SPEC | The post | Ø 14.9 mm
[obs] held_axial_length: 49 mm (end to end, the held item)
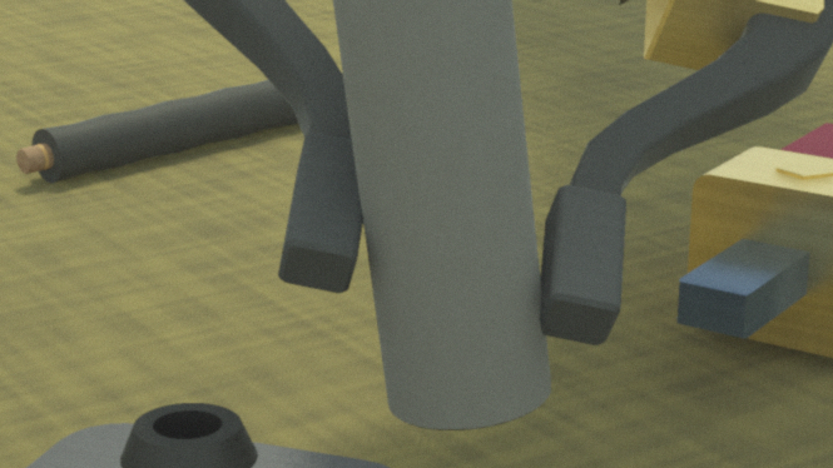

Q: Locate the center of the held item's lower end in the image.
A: x=469, y=397
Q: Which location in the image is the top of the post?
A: x=187, y=424
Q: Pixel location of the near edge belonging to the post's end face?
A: x=184, y=447
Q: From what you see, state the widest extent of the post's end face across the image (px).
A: 108
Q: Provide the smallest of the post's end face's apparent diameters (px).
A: 45
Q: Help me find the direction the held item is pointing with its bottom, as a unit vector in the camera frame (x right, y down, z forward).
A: [0.14, 0.92, 0.37]
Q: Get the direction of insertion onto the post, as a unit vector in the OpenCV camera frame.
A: [0.01, 0.92, 0.39]
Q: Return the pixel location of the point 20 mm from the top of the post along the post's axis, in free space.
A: x=179, y=248
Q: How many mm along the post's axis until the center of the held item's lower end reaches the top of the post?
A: 2.3 mm
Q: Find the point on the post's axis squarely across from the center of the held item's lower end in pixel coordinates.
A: x=186, y=404
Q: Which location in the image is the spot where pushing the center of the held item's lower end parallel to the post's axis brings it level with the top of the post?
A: x=469, y=417
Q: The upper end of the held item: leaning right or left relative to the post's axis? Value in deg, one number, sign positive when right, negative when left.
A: -7
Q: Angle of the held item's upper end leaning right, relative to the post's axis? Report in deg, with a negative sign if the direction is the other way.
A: -7
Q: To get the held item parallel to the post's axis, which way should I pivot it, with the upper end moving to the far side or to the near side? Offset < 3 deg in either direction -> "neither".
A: neither
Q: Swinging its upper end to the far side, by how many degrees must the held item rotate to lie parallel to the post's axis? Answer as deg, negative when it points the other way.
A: -1
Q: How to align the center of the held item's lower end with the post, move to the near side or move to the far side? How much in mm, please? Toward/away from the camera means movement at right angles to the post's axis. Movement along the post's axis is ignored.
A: 0.7 mm to the near side
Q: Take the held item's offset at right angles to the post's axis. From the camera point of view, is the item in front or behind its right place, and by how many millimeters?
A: Behind, 0.7 mm
